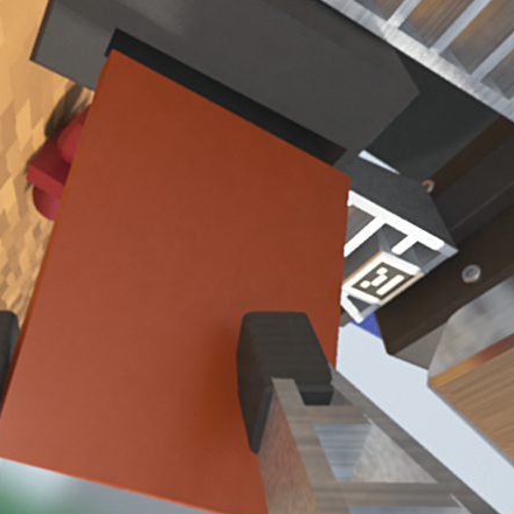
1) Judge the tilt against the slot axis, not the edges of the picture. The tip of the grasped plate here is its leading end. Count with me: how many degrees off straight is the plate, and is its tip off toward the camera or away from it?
17.3 degrees, toward the camera.
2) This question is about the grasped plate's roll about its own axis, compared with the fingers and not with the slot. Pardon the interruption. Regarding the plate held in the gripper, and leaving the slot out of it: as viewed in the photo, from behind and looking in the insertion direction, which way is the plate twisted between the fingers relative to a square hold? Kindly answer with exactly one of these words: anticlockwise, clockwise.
clockwise
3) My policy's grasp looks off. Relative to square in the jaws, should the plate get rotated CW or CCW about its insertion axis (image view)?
CCW
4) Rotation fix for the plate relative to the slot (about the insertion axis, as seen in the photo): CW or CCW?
CCW
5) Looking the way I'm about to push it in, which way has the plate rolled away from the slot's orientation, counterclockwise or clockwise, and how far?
Clockwise, 2.3°.
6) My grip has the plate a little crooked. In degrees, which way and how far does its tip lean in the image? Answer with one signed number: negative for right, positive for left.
-11.8°
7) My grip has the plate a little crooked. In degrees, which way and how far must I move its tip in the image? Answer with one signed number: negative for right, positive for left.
11.8°
